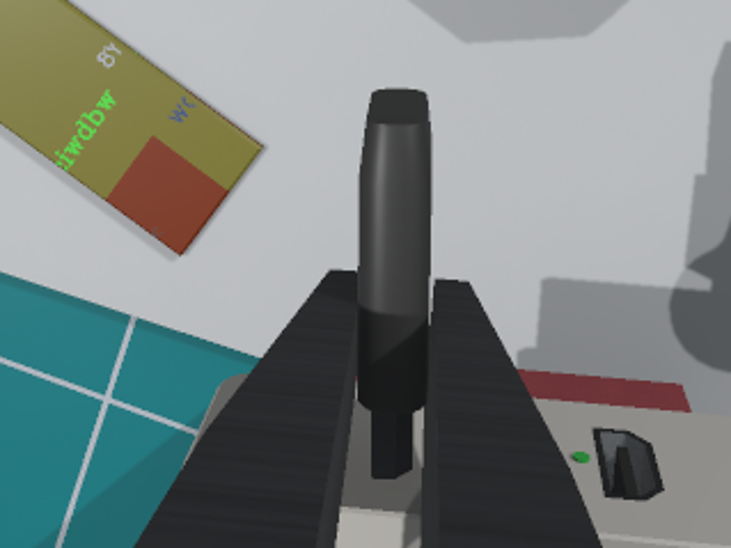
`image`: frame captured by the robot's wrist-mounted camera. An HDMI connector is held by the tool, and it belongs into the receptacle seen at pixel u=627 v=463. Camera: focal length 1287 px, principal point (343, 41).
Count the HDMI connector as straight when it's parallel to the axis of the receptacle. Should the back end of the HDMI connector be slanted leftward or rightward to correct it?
It should be slanted rightward.
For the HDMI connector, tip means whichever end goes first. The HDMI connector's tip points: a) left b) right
b
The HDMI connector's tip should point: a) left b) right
a
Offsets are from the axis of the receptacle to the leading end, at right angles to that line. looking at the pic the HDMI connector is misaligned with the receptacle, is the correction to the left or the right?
to the right
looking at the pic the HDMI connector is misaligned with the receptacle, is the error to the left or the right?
to the left
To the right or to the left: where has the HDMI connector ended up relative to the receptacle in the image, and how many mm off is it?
To the left, 26.8 mm
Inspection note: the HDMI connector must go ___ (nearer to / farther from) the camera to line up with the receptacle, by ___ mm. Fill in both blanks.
Farther from, 6.7 mm
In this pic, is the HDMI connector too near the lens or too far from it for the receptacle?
Too near
